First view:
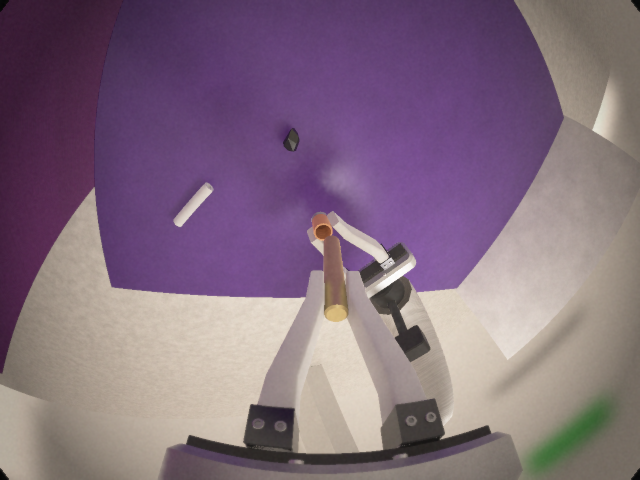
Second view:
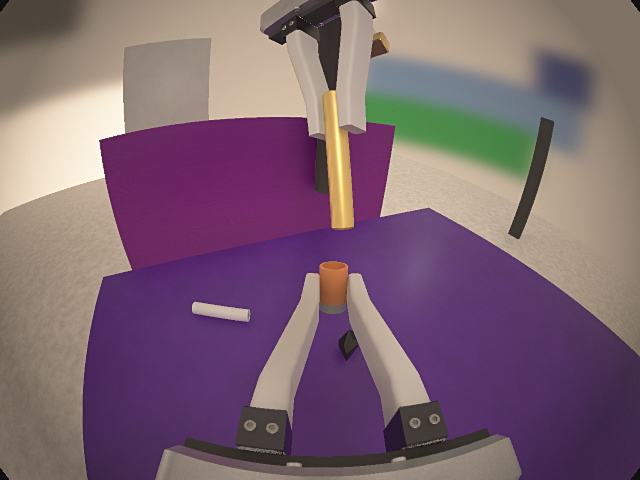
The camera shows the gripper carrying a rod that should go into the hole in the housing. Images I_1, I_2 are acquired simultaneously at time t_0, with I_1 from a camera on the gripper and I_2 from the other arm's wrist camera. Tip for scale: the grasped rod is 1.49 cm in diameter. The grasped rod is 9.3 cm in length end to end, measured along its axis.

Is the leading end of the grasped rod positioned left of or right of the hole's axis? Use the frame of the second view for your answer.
Right
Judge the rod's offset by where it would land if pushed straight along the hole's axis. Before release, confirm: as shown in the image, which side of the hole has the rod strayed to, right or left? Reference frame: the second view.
Right
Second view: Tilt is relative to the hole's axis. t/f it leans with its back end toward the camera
false
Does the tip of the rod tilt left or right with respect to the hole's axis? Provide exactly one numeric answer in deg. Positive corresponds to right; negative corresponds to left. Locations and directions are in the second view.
5
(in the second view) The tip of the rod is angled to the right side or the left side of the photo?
It is angled to the right side.
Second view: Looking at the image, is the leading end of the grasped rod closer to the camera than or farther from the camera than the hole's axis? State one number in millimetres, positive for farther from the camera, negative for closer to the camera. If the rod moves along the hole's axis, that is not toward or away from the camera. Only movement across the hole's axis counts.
-0.9
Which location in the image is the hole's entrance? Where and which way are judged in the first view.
(323, 232)
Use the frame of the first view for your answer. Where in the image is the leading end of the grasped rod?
(331, 242)
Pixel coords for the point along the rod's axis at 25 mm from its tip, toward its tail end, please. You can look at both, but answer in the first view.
(332, 256)
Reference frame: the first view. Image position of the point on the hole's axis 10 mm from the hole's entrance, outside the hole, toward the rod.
(324, 236)
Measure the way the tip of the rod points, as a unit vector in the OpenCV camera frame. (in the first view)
[0.01, -0.46, 0.89]
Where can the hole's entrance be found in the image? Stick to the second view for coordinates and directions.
(333, 265)
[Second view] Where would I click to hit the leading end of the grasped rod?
(342, 228)
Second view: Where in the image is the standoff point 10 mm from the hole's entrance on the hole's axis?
(334, 251)
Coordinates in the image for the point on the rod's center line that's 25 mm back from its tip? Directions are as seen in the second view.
(340, 190)
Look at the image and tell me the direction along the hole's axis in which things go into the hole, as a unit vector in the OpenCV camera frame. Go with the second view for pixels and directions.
[-0.02, 0.98, 0.20]
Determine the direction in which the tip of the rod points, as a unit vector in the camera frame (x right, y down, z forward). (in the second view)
[0.06, 0.99, 0.13]
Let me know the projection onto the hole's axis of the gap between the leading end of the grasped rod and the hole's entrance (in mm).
25.3
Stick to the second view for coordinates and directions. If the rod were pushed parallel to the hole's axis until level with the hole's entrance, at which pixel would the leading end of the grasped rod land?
(341, 266)
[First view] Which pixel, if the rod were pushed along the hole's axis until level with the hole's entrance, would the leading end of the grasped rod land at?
(327, 230)
